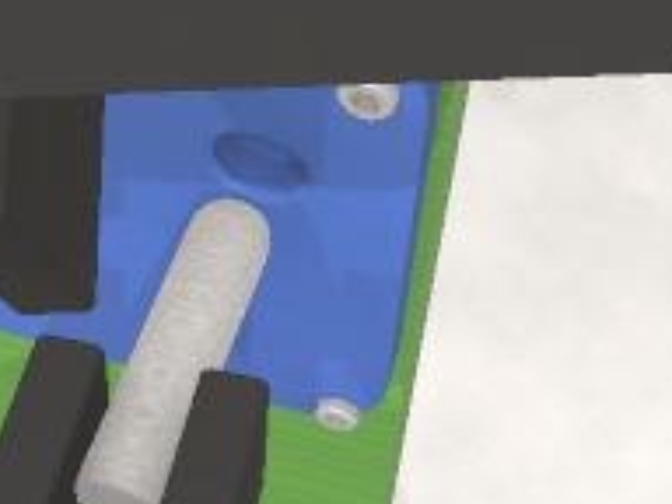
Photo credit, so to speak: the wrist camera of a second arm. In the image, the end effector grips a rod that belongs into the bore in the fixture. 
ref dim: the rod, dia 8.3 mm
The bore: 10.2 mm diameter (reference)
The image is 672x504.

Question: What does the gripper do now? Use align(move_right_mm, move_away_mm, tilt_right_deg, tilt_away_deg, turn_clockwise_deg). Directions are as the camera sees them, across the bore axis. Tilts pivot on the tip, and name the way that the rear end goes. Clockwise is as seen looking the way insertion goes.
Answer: align(0.1, -0.1, 2, 1, 0)
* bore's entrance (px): [257, 169]
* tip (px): [241, 208]
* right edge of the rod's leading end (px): [259, 215]
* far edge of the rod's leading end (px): [238, 217]
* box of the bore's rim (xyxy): [209, 137, 305, 199]
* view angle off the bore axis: 57°
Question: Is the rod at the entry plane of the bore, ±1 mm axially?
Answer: no
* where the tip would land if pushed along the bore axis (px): [256, 169]
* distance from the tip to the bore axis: 0 mm
